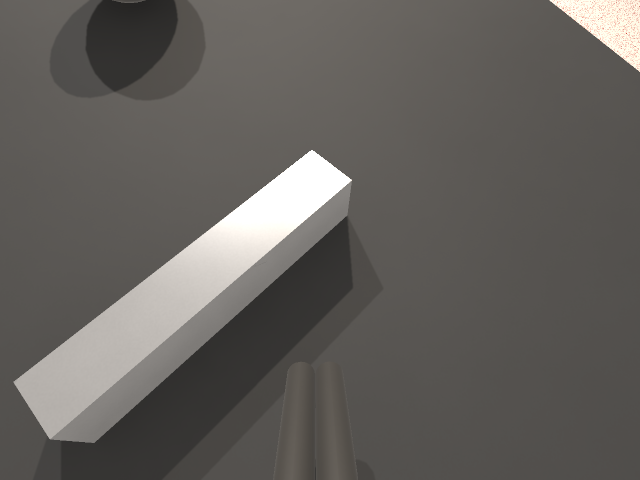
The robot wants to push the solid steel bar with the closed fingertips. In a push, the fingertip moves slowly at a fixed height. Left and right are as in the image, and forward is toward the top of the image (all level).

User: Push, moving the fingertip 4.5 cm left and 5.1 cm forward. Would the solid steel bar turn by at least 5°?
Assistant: Yes.
